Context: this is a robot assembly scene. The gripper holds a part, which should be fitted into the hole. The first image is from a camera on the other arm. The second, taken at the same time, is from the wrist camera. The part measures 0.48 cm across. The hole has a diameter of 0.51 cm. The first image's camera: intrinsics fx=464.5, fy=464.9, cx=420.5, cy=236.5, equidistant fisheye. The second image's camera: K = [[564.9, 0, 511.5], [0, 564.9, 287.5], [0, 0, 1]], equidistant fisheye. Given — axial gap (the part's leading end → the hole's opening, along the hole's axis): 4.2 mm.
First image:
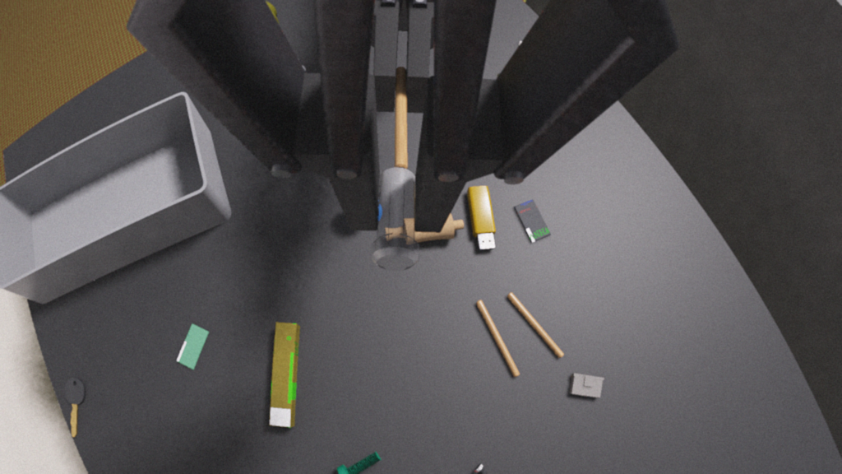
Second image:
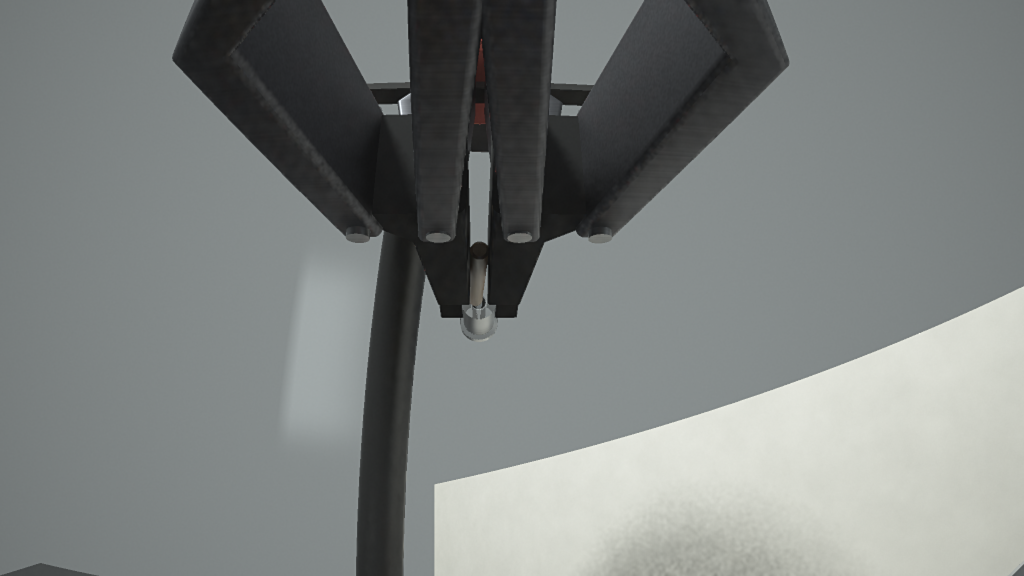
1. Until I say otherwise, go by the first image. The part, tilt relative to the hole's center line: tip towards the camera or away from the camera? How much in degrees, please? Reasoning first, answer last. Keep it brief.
Tip at [400, 169]
50 mm back along its center line: [400, 86]
If it were straight, that would be at [403, 79]
The difference has a component of 7.4 px away from the camera
At about 1.66 px/mm, that's 7.4 / 1.66 = 4.5 mm
Its rear end leans asin(4.5 / 50) = 5° that way, so its tip points towards the camera
Answer: Towards, 5°
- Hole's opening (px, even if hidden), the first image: [397, 178]
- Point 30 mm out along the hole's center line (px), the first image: [399, 118]
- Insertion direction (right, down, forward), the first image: [0.00, 0.88, -0.48]
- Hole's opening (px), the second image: [478, 302]
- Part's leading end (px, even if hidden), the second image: [475, 299]
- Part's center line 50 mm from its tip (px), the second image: [478, 263]
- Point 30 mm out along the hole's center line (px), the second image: [478, 275]
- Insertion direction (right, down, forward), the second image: [-0.06, 0.30, 0.95]
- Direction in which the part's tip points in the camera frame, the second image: [-0.08, 0.22, 0.97]
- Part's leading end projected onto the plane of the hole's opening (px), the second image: [475, 303]
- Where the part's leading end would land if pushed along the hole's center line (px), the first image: [400, 178]
